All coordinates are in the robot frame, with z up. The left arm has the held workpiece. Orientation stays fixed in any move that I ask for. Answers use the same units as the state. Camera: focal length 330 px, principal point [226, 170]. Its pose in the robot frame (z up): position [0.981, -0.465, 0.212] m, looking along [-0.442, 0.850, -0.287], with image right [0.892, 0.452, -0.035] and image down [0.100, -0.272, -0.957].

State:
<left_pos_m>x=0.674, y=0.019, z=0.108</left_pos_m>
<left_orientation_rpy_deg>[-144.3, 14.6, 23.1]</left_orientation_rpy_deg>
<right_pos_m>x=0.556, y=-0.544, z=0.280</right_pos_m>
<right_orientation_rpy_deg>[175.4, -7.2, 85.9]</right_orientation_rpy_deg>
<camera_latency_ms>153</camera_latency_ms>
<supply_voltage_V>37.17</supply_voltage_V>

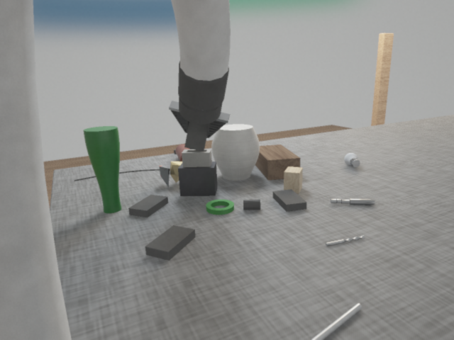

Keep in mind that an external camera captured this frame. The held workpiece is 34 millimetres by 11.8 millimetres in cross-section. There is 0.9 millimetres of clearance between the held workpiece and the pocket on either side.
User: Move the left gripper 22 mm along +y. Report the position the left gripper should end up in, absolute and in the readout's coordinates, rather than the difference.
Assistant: x=0.674, y=0.041, z=0.108
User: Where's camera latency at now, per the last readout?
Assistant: 153 ms
